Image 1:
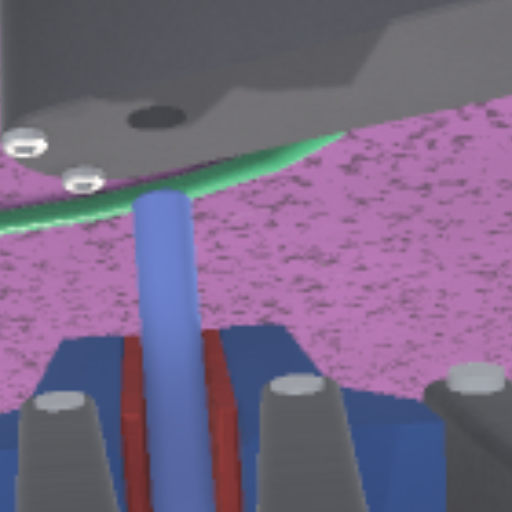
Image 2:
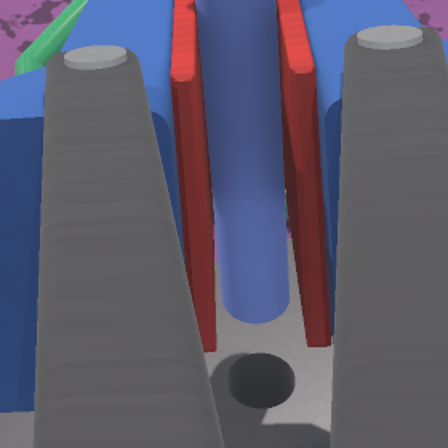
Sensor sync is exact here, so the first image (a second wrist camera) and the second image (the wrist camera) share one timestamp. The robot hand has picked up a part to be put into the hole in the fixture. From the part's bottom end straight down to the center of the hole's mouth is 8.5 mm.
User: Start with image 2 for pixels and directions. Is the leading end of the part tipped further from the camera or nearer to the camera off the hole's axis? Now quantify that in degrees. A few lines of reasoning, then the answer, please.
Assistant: Leading end at (256, 300)
30 mm back along its center line: (242, 94)
If it were straight, that would be at (248, 89)
The difference has a component of 5.2 px nearer to the camera
At about 7.55 px/mm, that's 5.2 / 7.55 = 0.7 mm
Its tail end leans asin(0.7 / 30) = 1° that way, so its leading end points further from the camera
So: Further, 1 degree
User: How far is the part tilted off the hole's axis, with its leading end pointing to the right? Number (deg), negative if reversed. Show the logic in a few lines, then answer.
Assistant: Leading end at (256, 300)
30 mm back along its center line: (242, 94)
If it were straight, that would be at (248, 89)
The difference has a component of 6.5 px to the left
At about 11.0 px/mm, that's 6.5 / 11.0 = 0.6 mm
Its tail end leans asin(0.6 / 30) = 1° that way, so its leading end points to the right
So: 1
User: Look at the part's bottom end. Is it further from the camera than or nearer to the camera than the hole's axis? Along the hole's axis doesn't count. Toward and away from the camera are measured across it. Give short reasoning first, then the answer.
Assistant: Image 2: leading end at (256, 300), hole at (260, 380)
Image 1: leading end at (161, 198), hole at (156, 118)
Let g be the gap along the axis, d the offset away from image 2's camera, and s the offset to the right in image 2
s ≈ -0.2 mm
In image 2 it looks 8.1 mm out along the axis: 0.6 g + 0.8 d = 8.1
In image 1 it looks 9.3 mm out along the axis: 0.92 g + 0.38 d - 0.01 s = 9.3
Solving: g = 8.6 mm, d = 3.7 mm
So: Further
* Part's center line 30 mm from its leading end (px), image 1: (179, 446)
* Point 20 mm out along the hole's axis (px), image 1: (164, 282)
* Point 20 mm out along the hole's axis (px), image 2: (256, 254)
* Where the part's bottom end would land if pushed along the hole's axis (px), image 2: (257, 351)
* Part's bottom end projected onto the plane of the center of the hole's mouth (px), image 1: (157, 130)
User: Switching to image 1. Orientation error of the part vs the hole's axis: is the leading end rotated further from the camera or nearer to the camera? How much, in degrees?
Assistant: Further, 1 degree
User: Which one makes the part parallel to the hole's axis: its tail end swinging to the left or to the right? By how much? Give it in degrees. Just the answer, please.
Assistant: Left, 1 degree
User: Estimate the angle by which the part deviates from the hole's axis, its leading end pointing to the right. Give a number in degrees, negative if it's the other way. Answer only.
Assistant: -1
